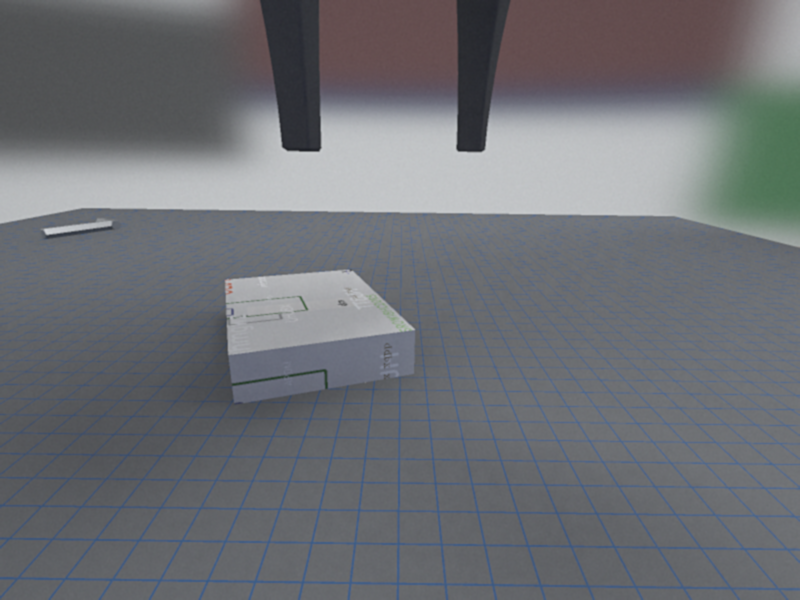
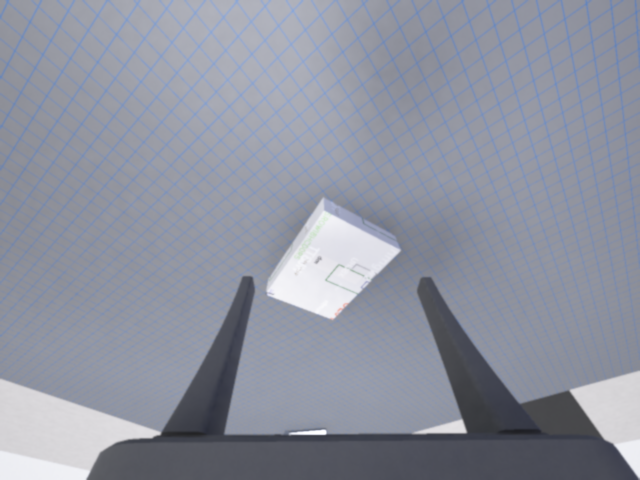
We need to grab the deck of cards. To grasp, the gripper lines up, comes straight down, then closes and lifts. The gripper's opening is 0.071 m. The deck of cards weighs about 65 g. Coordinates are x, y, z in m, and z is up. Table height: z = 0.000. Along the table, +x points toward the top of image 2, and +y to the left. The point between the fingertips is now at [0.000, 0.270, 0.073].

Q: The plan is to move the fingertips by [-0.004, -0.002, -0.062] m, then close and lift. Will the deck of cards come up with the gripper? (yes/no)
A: no
